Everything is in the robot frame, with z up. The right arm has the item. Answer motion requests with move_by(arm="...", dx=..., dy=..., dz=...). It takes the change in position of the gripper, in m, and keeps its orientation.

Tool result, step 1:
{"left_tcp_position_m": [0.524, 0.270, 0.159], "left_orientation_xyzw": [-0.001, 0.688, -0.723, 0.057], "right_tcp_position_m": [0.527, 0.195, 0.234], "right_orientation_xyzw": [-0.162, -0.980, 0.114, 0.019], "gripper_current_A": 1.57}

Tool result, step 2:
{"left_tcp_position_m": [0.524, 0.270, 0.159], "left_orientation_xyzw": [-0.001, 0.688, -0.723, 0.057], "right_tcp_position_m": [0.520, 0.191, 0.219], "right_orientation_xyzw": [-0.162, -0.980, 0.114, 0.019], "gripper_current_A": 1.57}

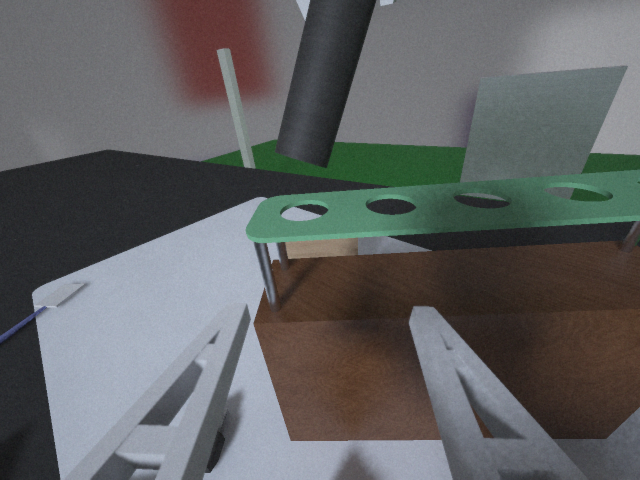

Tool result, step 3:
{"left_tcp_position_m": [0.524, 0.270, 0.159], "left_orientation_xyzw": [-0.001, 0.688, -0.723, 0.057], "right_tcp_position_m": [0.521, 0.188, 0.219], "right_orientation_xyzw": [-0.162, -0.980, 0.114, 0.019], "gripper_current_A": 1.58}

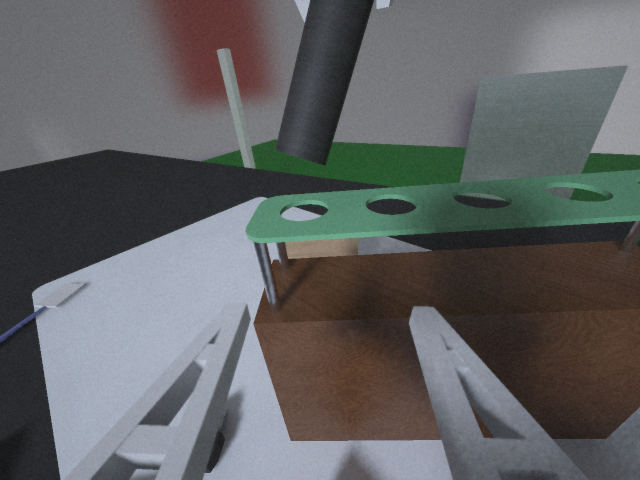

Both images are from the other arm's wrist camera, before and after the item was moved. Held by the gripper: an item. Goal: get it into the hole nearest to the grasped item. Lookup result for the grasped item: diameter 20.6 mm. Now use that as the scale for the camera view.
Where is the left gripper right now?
[0.524, 0.270, 0.159]
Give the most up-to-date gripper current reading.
1.58 A
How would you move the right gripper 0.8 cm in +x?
move_by(arm="right", dx=0.008, dy=0.000, dz=0.000)
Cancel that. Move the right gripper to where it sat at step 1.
move_by(arm="right", dx=0.006, dy=0.007, dz=0.015)
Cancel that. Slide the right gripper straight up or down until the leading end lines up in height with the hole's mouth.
move_by(arm="right", dx=0.000, dy=0.000, dz=-0.021)
